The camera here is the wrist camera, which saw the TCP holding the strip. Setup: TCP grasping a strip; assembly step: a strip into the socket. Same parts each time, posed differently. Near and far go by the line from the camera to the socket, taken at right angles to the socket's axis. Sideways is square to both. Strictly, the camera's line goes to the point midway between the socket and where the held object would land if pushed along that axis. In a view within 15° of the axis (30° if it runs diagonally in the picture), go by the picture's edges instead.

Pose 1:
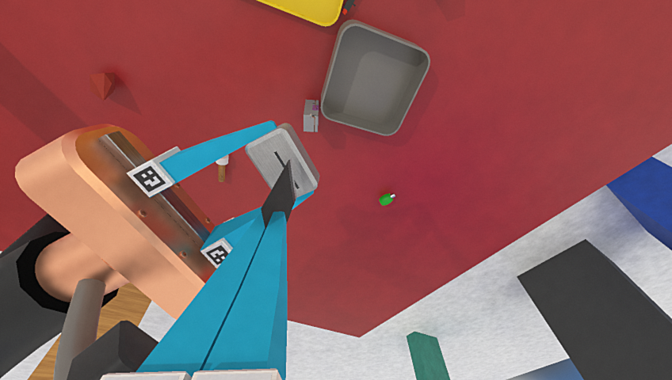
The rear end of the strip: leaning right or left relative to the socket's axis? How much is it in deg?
0°
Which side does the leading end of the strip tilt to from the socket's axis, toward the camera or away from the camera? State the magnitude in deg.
0°
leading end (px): [293, 178]
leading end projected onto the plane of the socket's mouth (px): [295, 173]

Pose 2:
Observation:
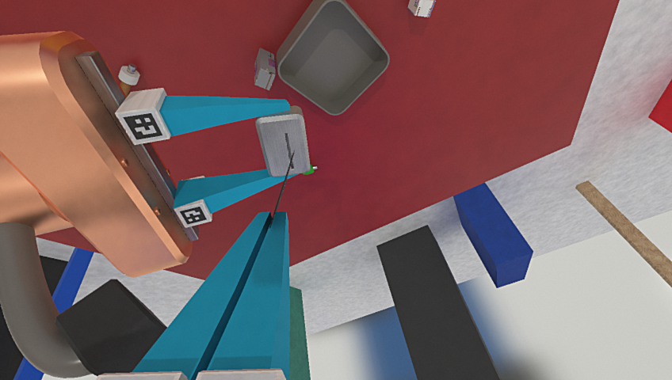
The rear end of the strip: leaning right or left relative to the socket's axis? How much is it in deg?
left, 12°
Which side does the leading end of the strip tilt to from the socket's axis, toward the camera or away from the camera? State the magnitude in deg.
away, 3°
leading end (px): [289, 168]
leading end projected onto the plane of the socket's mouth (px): [287, 149]

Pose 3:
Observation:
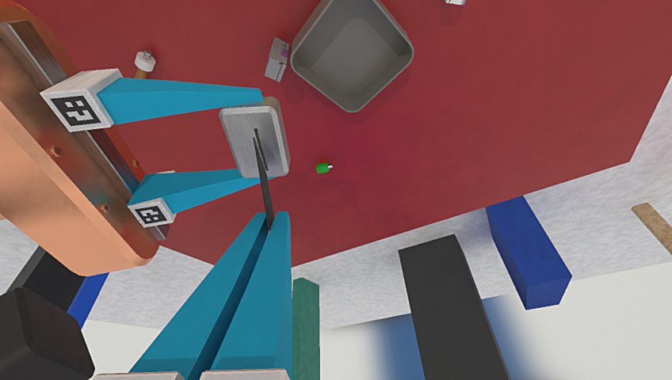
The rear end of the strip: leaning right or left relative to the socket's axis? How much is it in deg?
right, 18°
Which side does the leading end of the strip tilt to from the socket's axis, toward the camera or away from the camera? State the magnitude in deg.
toward, 7°
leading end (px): [259, 150]
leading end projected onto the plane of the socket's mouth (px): [260, 147]

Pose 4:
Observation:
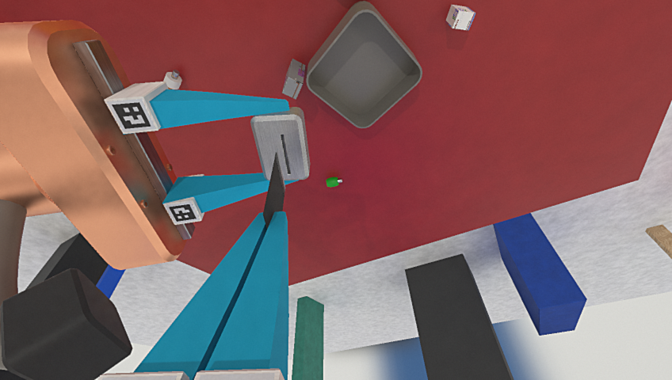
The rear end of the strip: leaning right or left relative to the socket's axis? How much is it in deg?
right, 4°
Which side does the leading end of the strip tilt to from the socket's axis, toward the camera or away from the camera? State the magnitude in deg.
away, 2°
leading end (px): [281, 169]
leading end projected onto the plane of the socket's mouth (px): [283, 160]

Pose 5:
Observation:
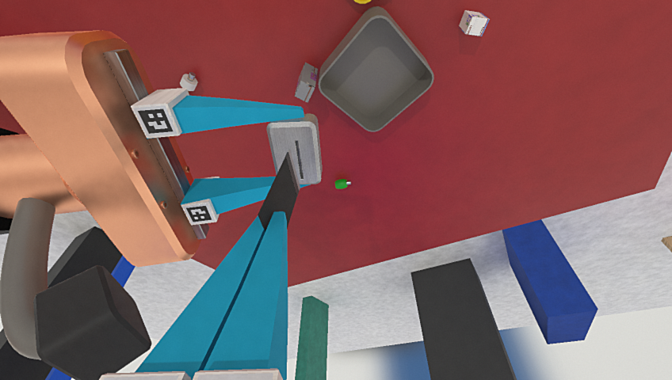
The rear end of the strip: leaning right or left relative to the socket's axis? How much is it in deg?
left, 3°
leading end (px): [294, 169]
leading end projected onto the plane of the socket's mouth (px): [297, 158]

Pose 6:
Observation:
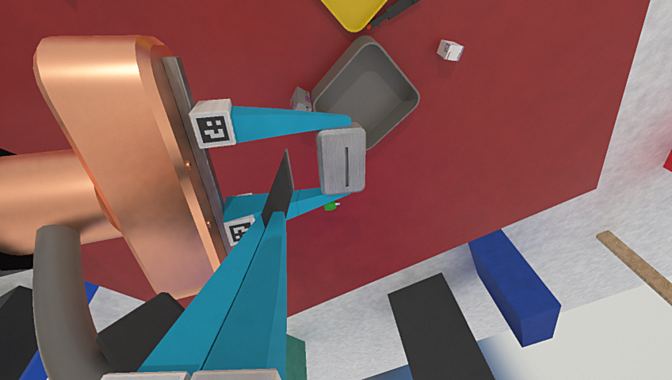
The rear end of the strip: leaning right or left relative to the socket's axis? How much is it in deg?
left, 11°
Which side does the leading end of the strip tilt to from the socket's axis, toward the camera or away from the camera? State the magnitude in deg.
toward, 5°
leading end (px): [290, 168]
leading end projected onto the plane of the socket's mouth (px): [290, 166]

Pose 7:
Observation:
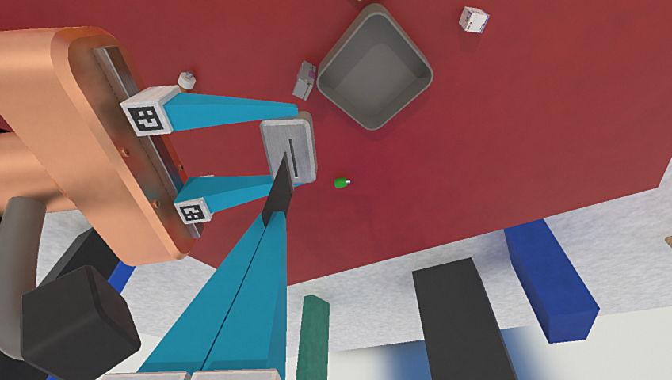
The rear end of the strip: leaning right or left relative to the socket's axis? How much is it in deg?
0°
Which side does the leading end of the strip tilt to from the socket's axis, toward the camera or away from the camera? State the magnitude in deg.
0°
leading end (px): [290, 168]
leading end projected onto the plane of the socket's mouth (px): [293, 159]

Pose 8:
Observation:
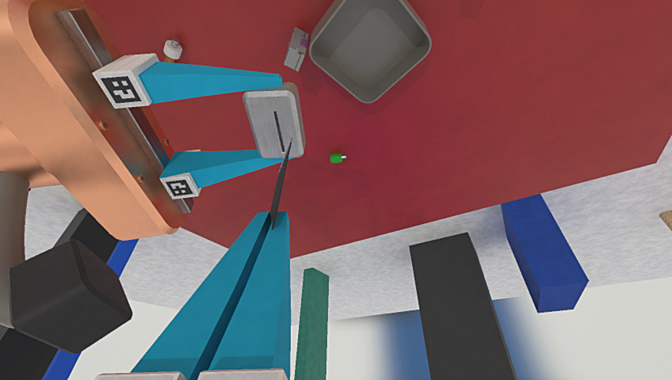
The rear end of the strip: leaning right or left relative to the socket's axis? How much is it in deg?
right, 3°
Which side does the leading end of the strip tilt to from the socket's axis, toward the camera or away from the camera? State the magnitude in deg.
toward, 6°
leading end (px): [285, 155]
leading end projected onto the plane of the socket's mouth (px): [290, 138]
